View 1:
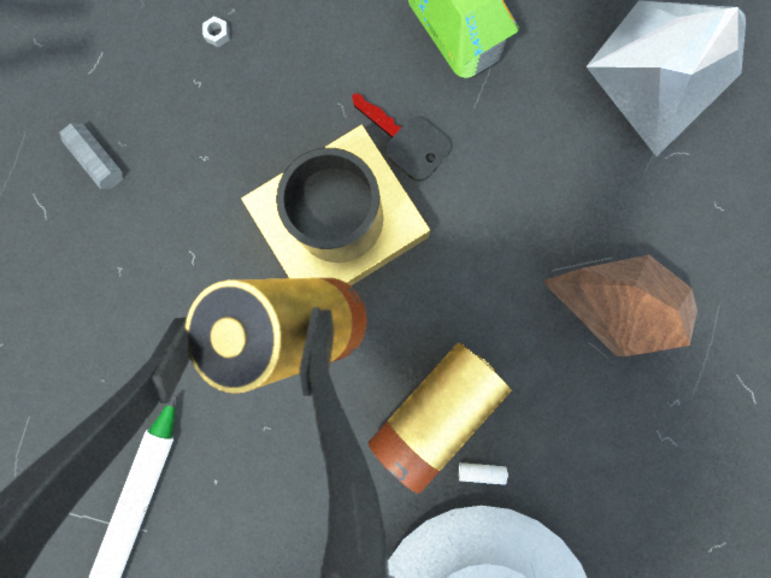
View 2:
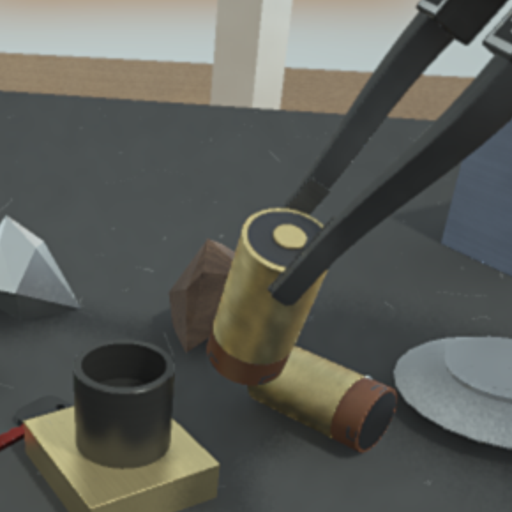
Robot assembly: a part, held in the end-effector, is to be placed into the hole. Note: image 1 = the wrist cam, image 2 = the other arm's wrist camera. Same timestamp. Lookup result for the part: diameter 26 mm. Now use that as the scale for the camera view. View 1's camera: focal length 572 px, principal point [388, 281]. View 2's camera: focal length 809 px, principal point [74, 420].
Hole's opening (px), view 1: [327, 197]
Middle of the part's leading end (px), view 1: [328, 319]
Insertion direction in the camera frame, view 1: [0.03, 0.11, 0.99]
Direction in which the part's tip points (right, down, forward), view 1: [0.35, -0.02, 0.94]
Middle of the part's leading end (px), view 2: [245, 354]
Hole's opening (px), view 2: [123, 364]
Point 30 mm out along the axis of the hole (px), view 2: [124, 282]
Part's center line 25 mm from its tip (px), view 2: [265, 301]
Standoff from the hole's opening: 4.4 mm
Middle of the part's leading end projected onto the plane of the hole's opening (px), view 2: [244, 366]
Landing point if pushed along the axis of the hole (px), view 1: [330, 319]
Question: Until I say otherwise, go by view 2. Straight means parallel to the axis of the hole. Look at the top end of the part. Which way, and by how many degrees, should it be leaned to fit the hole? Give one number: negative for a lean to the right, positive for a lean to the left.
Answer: +8°
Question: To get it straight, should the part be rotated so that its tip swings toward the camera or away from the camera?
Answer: Toward the camera
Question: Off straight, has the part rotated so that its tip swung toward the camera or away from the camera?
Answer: Away from the camera
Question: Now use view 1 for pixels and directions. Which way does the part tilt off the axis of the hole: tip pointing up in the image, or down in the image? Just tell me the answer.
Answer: Up
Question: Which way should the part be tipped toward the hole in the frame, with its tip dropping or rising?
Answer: dropping
